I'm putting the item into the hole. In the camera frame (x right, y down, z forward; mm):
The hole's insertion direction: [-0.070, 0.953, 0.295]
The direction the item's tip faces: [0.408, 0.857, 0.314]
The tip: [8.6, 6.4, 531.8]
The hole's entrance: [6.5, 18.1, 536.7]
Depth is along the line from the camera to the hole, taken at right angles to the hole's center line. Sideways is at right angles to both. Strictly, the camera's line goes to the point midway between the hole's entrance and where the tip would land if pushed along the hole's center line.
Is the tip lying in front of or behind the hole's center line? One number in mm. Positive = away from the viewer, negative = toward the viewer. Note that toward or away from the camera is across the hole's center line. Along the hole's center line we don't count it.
-1.2
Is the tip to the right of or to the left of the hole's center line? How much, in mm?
1.3 mm right
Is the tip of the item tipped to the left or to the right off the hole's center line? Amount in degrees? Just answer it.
28° right
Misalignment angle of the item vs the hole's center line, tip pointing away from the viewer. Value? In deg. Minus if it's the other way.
4
